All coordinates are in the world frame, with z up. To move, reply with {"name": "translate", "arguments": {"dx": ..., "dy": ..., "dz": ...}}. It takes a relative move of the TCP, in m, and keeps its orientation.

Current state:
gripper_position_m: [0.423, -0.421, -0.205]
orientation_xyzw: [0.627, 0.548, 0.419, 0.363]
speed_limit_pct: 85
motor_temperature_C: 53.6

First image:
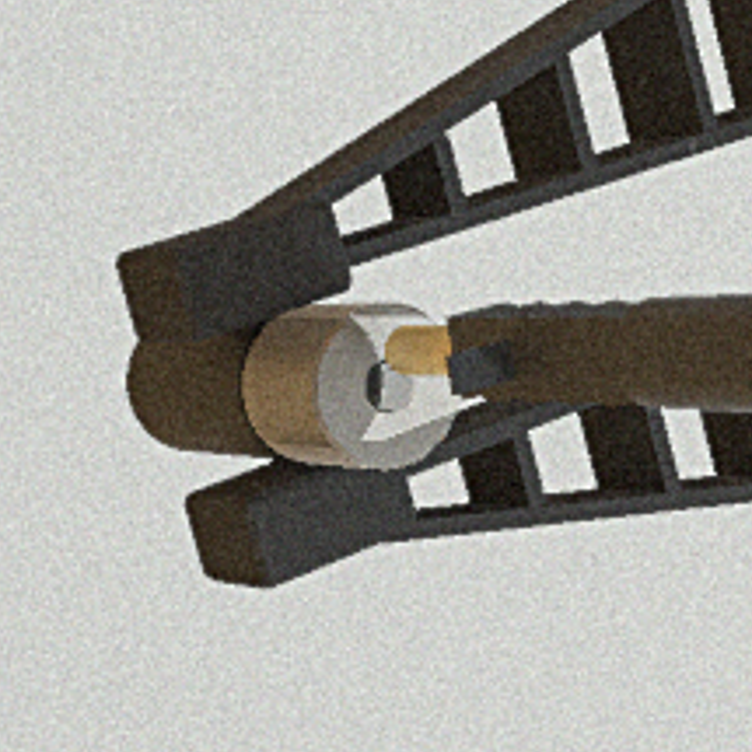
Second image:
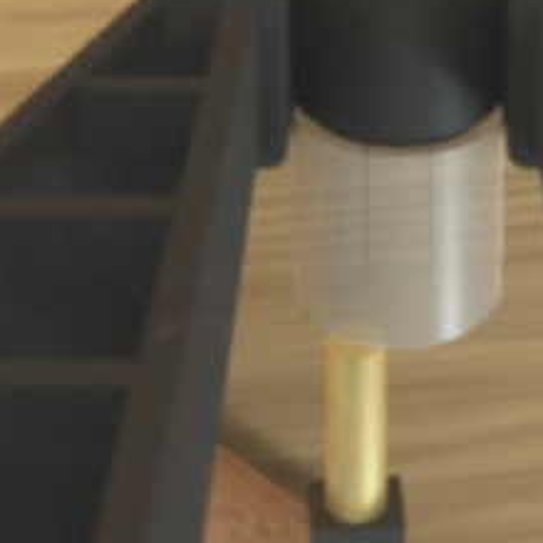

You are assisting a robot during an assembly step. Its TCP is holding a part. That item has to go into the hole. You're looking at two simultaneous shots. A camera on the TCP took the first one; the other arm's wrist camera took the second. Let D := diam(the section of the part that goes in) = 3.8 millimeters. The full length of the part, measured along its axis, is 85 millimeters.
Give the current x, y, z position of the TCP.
[0.423, -0.421, -0.205]
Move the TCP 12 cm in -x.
{"name": "translate", "arguments": {"dx": -0.120, "dy": 0.000, "dz": 0.000}}
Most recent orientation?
[0.627, 0.548, 0.419, 0.363]
